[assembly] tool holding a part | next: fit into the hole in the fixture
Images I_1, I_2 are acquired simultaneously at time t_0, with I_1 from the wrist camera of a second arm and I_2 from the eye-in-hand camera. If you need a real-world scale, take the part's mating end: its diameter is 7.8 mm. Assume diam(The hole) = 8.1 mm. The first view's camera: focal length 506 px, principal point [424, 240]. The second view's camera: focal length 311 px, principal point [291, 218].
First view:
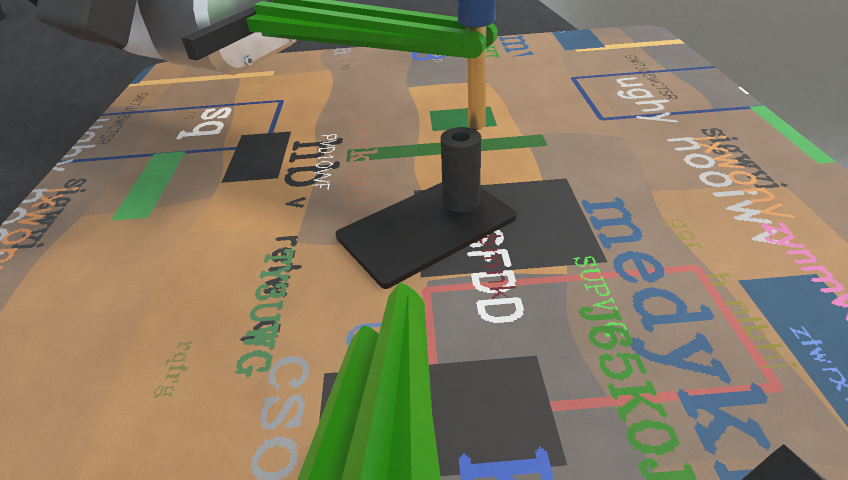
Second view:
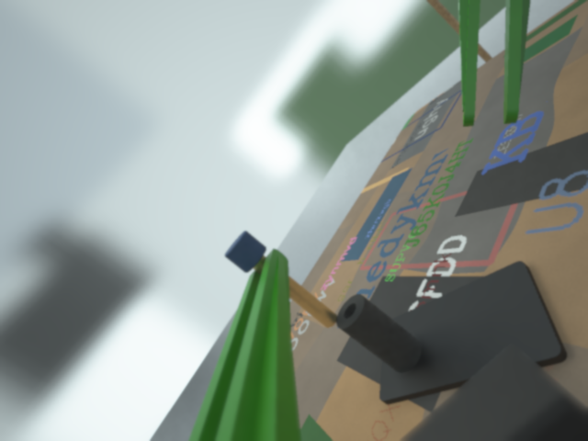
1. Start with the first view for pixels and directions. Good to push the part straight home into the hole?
Not yet. Move the part 7.2 mm left and 8.4 mm toward the camera. Then guide it straight in.
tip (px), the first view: [477, 127]
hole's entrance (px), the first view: [460, 136]
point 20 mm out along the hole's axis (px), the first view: [460, 94]
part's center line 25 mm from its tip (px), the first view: [476, 74]
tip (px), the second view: [333, 322]
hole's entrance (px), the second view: [349, 310]
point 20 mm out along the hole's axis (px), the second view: [316, 284]
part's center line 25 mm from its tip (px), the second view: [293, 290]
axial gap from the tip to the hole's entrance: 0.2 mm
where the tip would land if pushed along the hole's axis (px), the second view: [333, 322]
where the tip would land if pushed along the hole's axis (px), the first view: [477, 127]
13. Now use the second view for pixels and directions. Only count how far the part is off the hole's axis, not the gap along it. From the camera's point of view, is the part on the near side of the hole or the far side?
The far side.
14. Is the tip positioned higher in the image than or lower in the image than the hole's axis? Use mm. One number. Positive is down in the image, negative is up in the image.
8.8
